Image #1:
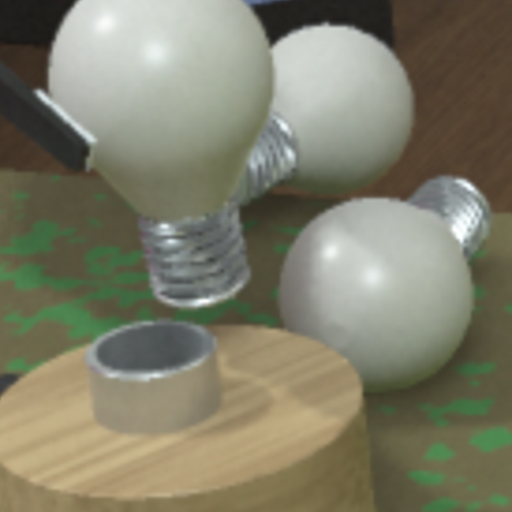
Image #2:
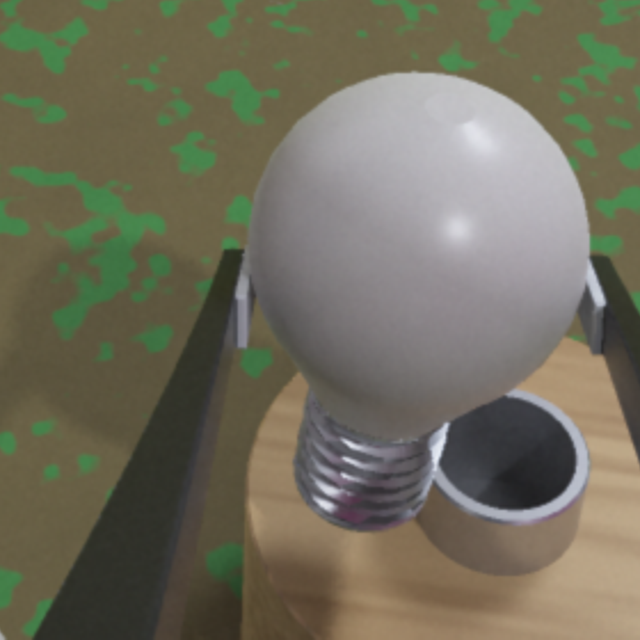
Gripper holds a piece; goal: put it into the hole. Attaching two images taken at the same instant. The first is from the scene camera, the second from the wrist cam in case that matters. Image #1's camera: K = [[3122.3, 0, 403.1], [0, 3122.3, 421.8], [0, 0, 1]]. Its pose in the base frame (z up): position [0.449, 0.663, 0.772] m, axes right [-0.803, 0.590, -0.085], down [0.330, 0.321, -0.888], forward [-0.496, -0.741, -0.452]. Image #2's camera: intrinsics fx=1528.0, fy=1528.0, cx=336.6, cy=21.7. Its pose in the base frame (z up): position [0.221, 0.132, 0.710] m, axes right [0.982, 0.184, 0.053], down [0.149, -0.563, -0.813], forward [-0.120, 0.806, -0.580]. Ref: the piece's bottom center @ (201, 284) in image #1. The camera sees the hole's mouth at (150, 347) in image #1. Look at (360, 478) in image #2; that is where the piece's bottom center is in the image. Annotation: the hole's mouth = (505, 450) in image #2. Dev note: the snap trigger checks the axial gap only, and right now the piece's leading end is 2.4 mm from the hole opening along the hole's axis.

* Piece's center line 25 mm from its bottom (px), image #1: (176, 151)
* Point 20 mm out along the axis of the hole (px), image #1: (134, 234)
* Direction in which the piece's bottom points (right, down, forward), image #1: [0.13, 0.84, 0.53]
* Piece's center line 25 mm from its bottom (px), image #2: (396, 330)
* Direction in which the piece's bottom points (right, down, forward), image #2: [-0.15, 0.82, 0.55]
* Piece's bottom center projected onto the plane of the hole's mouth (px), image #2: (359, 491)
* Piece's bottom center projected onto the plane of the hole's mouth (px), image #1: (203, 297)
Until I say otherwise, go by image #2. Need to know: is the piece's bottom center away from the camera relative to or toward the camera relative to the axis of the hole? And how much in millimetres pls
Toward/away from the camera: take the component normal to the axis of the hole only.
10 mm toward
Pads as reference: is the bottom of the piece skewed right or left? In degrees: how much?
8 degrees left
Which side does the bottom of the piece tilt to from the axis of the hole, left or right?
Left
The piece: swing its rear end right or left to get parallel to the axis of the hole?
Left
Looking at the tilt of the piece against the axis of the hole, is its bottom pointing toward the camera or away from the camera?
Toward
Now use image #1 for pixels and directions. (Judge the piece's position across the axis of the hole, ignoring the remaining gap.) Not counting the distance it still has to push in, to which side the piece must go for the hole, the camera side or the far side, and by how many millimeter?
To the camera side, 17 mm.
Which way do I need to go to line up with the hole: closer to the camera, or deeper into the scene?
Closer to the camera.
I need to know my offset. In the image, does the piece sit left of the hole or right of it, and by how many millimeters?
Right of it, 10 mm
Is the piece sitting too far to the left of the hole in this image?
No
